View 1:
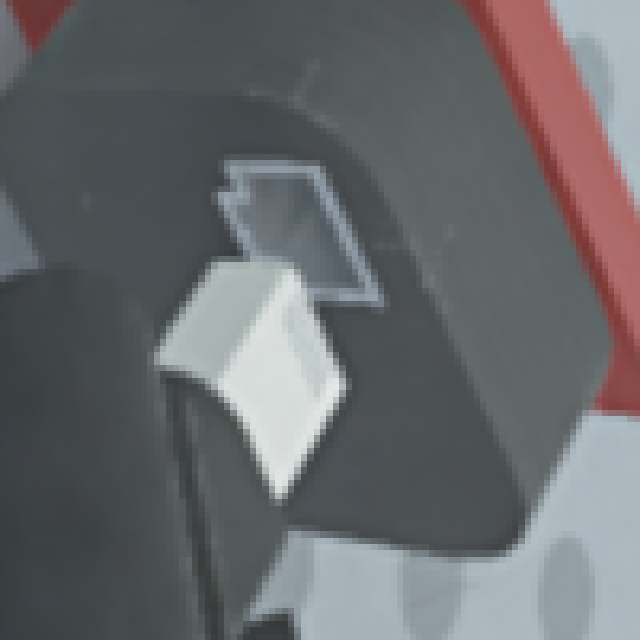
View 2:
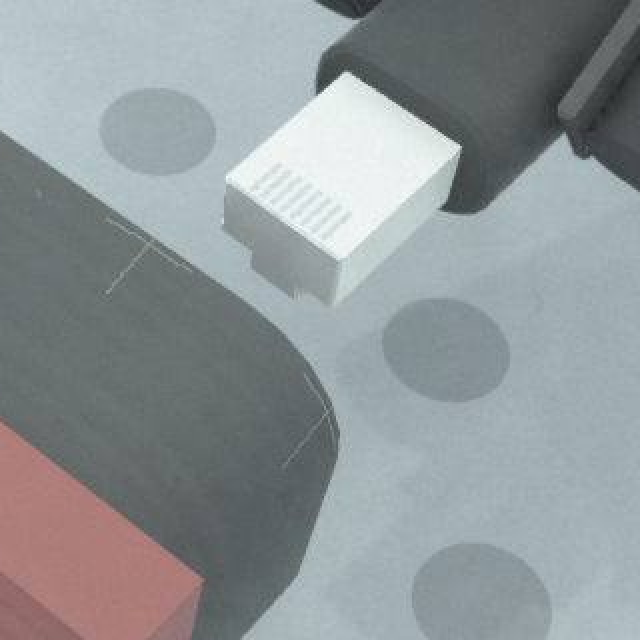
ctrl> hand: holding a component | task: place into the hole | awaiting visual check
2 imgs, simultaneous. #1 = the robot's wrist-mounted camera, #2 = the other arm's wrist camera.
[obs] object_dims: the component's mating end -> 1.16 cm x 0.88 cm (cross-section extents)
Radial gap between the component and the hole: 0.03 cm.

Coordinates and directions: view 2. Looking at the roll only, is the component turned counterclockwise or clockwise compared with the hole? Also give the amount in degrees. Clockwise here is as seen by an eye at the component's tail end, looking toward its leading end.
1 degree clockwise
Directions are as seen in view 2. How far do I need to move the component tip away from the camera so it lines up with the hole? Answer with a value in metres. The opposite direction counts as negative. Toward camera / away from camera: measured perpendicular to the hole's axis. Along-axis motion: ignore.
0.003
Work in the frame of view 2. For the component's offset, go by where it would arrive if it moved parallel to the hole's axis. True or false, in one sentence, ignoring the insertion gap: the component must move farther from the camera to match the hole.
True, it must move farther from the camera.
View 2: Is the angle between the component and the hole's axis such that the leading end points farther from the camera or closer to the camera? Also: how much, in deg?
4 degrees farther
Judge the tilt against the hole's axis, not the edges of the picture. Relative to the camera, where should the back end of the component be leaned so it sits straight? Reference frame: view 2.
Away from the camera
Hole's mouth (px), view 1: (302, 231)
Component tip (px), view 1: (281, 321)
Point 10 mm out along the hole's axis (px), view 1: (247, 317)
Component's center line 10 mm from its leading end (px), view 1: (227, 410)
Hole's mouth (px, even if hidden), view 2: (192, 346)
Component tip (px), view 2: (277, 244)
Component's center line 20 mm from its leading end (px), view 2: (437, 99)
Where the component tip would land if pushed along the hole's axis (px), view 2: (196, 322)
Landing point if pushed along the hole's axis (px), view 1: (336, 234)
